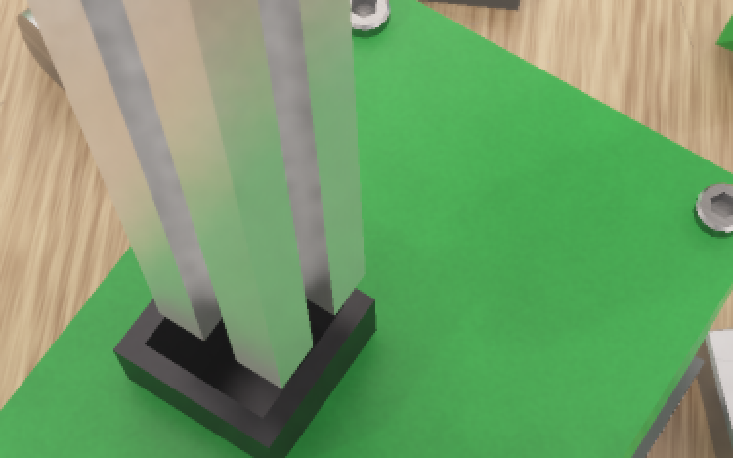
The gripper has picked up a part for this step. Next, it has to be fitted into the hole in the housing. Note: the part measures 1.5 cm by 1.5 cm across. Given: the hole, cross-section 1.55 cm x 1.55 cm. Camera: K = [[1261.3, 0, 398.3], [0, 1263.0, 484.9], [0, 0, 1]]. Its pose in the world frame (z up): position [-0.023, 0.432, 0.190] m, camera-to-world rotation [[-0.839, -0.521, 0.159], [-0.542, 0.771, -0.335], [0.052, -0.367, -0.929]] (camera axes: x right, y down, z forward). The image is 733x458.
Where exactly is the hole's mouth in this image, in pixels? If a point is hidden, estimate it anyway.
[244, 324]

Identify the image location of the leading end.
[262, 293]

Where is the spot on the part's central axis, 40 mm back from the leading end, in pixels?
[205, 48]

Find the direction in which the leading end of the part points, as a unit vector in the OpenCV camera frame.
[0.00, 0.29, 0.96]

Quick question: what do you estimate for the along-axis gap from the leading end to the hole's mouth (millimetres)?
8.1 mm

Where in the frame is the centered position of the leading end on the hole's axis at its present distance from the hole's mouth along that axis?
[235, 291]

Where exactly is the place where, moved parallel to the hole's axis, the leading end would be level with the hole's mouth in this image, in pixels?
[270, 326]

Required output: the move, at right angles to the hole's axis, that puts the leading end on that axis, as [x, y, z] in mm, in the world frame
[2.4, 1.3, -0.1]

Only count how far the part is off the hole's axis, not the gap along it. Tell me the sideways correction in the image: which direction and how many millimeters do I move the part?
Left, 2.6 mm

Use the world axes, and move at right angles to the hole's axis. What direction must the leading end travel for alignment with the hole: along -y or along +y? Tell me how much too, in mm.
+y, 1.3 mm

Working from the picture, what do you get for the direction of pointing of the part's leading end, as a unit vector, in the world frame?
[0.00, -0.09, -1.00]

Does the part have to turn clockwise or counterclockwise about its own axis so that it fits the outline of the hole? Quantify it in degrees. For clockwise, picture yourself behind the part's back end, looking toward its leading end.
0°

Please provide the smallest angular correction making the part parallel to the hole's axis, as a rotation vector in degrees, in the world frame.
[0, 0, 0]

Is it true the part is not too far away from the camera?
Yes

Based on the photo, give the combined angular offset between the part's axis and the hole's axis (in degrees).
0°
